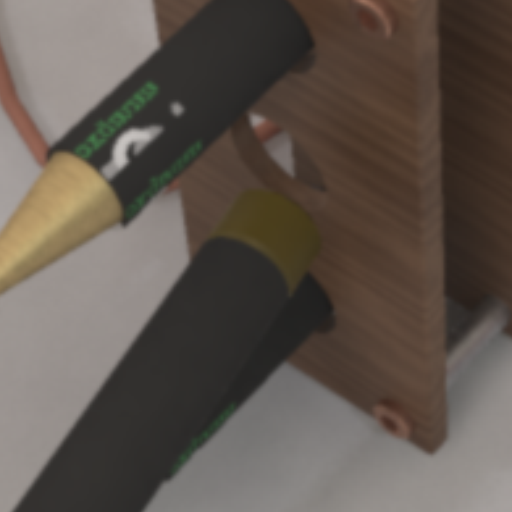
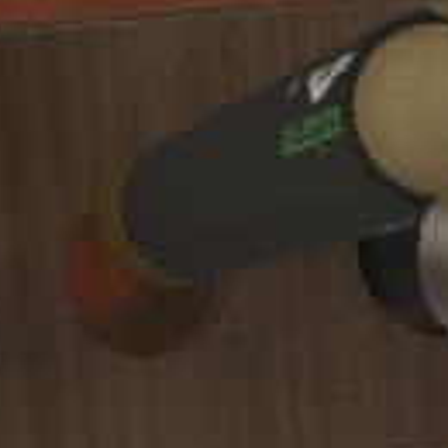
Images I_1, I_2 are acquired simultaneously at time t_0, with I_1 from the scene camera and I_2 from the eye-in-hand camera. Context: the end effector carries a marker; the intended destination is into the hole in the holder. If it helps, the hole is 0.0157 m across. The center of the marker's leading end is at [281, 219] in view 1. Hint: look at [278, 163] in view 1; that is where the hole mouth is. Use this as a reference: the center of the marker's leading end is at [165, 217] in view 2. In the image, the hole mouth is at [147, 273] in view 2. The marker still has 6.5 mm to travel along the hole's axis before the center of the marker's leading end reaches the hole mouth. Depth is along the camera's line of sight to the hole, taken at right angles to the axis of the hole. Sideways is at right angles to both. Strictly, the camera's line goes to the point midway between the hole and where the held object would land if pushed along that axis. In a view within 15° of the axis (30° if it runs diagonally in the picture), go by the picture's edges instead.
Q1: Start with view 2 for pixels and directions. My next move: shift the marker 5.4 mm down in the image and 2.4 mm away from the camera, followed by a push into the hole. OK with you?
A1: Not yet. Swing the marker's rear end 9 deg down in the image and 7 deg away from the camera, pivoting on its leading end. Then make that move, and push it straight in.
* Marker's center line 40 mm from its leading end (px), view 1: [115, 457]
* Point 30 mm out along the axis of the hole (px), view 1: [118, 319]
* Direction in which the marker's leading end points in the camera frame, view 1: [0.43, -0.69, 0.58]
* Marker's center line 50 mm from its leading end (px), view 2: [335, 151]
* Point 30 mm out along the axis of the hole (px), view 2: [258, 321]
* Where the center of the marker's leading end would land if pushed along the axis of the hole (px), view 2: [144, 210]
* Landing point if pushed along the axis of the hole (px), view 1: [314, 186]
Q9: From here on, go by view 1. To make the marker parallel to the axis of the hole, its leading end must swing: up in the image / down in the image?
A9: Down
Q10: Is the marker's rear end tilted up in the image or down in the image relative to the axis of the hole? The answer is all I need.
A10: Down
